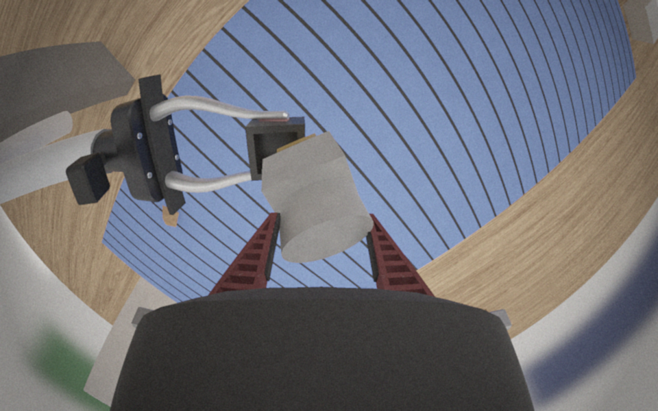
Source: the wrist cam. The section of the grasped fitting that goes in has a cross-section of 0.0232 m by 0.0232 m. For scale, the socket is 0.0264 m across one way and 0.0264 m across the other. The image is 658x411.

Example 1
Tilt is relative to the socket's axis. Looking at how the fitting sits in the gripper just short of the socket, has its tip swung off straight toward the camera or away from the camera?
Its tip has swung 3.4° toward the camera.
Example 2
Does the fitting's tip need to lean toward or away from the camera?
It needs to lean away from the camera.
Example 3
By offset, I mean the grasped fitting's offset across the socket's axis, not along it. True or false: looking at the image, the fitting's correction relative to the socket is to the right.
False
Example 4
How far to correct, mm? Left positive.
15.6 mm
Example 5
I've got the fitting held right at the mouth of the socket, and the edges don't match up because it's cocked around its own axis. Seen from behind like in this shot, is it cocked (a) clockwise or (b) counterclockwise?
b
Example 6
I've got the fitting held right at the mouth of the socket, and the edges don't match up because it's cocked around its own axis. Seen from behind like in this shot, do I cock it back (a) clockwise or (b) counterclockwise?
a
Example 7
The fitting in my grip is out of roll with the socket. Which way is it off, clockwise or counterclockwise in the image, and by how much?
Counterclockwise, by 21.1°.
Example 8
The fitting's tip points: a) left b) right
a
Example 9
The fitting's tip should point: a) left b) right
b
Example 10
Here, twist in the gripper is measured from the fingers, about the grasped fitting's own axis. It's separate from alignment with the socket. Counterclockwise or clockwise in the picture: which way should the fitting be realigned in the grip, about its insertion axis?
clockwise
